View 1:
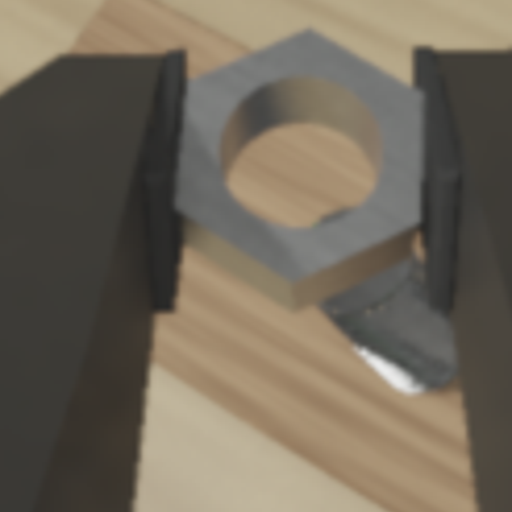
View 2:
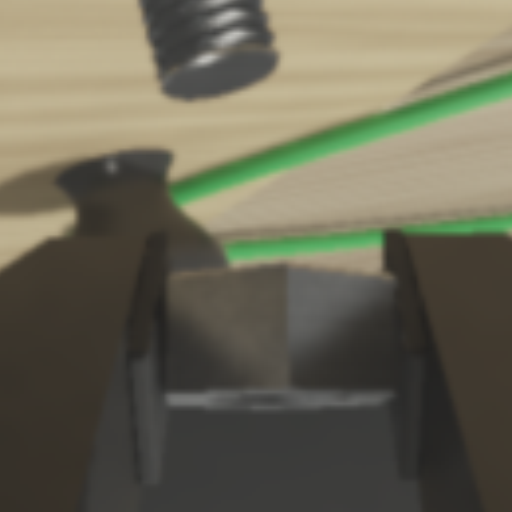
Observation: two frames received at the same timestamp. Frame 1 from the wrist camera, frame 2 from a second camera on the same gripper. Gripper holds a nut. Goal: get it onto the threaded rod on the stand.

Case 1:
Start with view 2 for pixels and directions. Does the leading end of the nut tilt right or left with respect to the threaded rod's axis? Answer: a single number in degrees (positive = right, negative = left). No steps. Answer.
+14
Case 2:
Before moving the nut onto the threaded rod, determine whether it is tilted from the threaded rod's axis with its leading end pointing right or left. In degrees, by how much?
right, 14°
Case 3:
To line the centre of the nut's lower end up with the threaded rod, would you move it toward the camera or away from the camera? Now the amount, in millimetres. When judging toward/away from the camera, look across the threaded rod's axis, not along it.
toward, 0.2 mm
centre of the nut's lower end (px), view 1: (301, 192)
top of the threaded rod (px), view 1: (351, 258)
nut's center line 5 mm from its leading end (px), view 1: (301, 162)
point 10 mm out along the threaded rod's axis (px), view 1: (315, 212)
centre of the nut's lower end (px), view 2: (276, 284)
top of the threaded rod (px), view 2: (221, 78)
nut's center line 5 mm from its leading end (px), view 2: (277, 369)
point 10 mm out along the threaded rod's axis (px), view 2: (262, 233)
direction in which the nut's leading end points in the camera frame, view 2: [-0.01, -0.96, 0.28]
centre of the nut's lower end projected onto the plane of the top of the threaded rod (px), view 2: (222, 79)
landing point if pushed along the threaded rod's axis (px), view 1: (350, 256)
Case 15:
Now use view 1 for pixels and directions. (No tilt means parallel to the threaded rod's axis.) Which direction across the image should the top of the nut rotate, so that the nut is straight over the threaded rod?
Left
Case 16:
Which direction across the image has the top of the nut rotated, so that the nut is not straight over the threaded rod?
Right
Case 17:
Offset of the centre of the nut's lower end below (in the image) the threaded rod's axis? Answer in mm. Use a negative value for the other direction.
-0.1
